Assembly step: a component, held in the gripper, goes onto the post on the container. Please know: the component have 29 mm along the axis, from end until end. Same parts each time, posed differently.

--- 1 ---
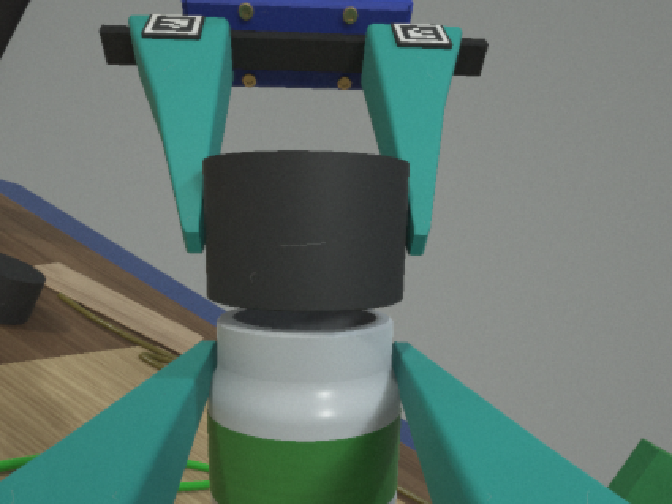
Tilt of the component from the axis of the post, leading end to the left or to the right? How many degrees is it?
0°
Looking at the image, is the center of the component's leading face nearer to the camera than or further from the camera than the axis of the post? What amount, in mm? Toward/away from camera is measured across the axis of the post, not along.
0.0 mm
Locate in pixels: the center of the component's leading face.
(305, 296)
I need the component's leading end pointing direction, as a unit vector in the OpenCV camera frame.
[-0.01, 0.98, 0.21]

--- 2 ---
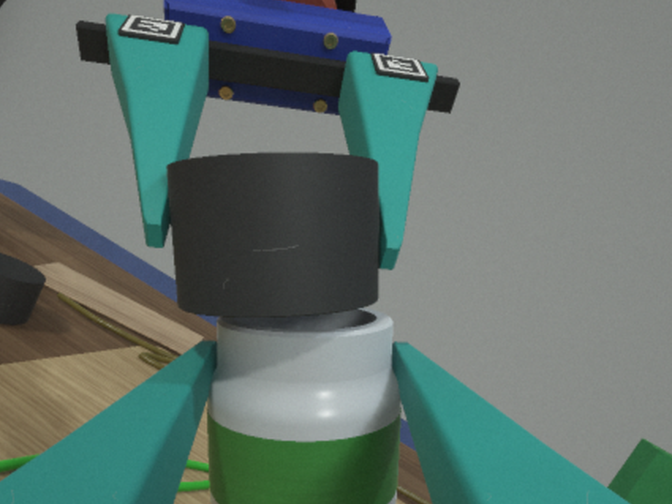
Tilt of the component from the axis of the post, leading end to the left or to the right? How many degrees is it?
Right, 2°
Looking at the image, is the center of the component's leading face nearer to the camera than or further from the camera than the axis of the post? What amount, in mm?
Nearer, 2.2 mm
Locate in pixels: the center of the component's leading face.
(279, 301)
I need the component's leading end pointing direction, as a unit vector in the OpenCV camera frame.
[0.03, 0.98, 0.20]
